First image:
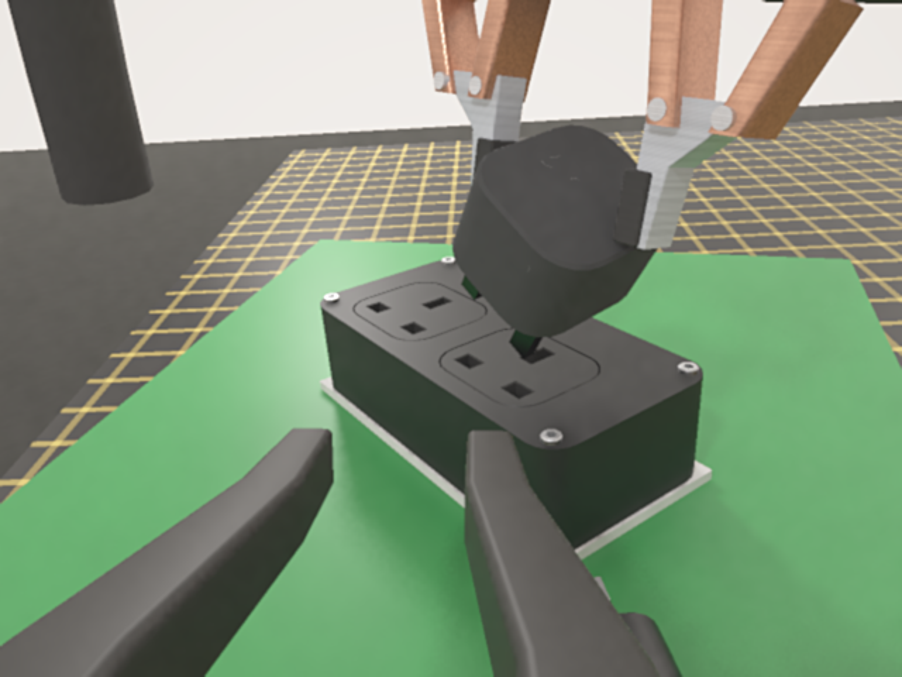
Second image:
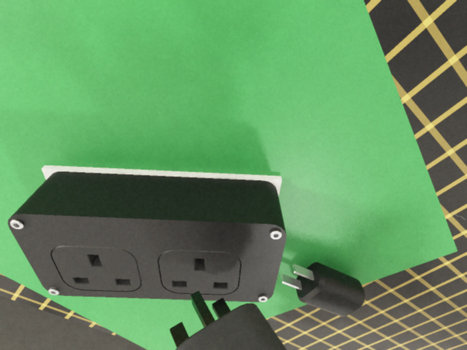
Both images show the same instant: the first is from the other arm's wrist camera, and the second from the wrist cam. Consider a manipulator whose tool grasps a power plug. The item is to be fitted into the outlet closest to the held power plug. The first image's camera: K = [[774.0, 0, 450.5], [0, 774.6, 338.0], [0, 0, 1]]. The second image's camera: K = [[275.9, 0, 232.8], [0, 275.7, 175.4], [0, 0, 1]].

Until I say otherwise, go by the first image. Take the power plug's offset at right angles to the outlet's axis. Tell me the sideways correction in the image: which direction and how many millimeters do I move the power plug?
Left, 1.5 mm
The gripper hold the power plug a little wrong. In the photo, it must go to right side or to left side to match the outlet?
Left side
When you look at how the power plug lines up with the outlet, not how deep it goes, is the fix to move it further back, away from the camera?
No
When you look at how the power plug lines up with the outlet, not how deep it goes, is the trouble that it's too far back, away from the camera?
Yes
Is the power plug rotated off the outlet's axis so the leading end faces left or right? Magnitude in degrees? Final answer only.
Left, 17°
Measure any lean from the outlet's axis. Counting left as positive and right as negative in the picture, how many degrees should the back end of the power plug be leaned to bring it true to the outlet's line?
17°
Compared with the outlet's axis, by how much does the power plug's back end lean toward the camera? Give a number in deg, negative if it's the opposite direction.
28
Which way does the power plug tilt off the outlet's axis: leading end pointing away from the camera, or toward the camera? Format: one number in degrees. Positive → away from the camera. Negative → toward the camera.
28
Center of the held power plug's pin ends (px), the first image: (522, 306)
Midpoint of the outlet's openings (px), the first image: (518, 363)
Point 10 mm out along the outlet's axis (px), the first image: (517, 333)
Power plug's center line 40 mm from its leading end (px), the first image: (570, 208)
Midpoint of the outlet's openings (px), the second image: (200, 274)
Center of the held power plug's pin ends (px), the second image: (196, 304)
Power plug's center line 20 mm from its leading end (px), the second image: (217, 345)
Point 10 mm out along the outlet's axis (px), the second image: (197, 291)
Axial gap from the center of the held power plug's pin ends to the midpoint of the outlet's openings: 17.7 mm
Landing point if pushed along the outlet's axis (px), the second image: (199, 271)
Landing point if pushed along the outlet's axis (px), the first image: (523, 361)
